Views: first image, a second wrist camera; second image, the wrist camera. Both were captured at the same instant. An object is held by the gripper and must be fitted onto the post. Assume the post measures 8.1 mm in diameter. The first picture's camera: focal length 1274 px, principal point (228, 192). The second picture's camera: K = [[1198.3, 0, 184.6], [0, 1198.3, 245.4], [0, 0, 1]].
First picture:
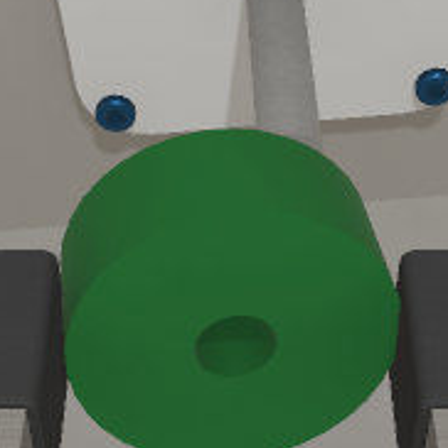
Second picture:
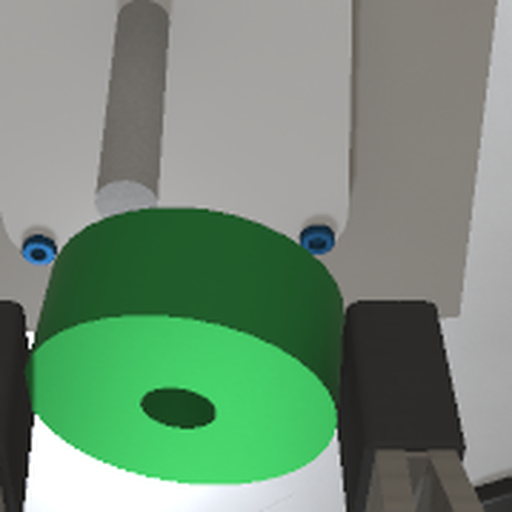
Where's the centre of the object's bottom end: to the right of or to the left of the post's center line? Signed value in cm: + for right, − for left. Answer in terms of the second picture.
0.94
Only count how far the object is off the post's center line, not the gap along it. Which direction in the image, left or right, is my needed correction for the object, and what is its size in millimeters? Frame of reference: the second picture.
Left, 9.4 mm
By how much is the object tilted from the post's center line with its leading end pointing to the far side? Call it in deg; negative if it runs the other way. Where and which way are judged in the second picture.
-6.2
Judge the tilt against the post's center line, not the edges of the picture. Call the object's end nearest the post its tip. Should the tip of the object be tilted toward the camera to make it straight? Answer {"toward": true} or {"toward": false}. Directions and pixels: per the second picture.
{"toward": false}
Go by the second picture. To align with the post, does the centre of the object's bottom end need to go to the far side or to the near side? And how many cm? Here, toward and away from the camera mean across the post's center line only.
0.06 cm to the far side
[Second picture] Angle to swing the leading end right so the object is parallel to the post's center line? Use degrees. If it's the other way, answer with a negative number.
-6.0
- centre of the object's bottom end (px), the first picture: (216, 257)
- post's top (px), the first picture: (290, 158)
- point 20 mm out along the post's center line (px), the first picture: (302, 276)
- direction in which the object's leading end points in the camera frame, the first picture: [-0.14, -0.59, 0.80]
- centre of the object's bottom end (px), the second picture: (196, 302)
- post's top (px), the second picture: (126, 204)
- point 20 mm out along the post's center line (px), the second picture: (115, 321)
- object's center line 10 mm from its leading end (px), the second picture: (184, 372)
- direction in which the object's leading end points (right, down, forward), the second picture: [0.14, -0.77, 0.62]
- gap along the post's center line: 1.67 cm
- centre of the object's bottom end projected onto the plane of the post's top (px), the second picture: (199, 205)
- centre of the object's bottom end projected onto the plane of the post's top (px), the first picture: (213, 160)
